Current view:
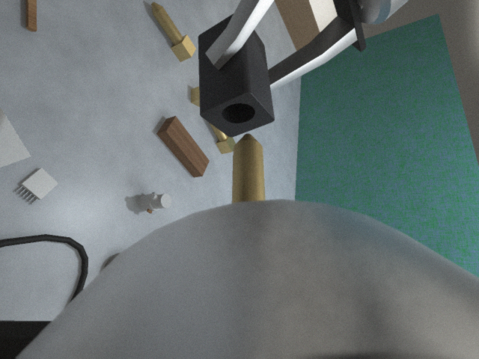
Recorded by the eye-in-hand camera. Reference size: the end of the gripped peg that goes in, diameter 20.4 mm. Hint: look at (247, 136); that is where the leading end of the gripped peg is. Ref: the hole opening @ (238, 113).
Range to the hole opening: 20.7 cm
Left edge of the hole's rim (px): (221, 115)
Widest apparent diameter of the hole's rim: 34 px
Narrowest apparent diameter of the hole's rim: 20 px
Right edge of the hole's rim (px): (255, 112)
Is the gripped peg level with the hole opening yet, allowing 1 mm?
No
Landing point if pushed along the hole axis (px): (245, 113)
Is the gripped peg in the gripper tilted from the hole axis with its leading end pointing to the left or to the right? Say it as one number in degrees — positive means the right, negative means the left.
4
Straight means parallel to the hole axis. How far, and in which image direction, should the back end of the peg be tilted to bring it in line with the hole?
4° to the right
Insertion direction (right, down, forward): [-0.07, -0.93, 0.36]
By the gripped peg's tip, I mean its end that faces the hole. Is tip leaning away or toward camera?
away
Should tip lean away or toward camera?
toward
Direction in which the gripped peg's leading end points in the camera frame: [0.01, -0.85, 0.52]
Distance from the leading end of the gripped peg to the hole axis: 5.3 mm
